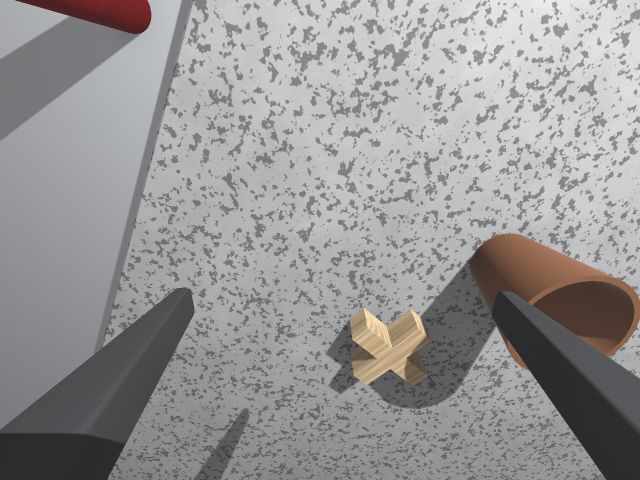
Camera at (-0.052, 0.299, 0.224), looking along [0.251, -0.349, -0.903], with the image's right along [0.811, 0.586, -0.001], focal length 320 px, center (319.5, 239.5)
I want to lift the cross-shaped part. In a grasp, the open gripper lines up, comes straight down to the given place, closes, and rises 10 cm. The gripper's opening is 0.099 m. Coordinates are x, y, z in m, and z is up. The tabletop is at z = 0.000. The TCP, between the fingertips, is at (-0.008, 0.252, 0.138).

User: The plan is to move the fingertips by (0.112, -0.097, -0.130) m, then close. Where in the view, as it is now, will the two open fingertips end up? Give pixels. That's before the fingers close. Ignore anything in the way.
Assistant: (311, 346) and (422, 347)

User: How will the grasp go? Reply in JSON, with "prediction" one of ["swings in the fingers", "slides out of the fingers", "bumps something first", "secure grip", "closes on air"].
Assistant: {"prediction": "secure grip"}

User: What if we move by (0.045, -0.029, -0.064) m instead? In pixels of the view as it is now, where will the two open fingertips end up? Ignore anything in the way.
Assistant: (280, 305) and (452, 306)

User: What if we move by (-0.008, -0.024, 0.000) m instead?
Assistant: (141, 334) and (426, 337)

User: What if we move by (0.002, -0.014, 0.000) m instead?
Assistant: (181, 330) and (467, 333)

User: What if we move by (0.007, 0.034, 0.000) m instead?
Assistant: (266, 234) and (599, 238)

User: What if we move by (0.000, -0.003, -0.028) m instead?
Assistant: (213, 264) and (454, 266)

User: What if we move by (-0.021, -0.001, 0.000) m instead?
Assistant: (129, 267) and (446, 271)

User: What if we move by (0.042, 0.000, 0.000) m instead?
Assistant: (297, 355) and (571, 358)

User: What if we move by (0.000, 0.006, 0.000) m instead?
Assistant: (201, 286) and (509, 290)
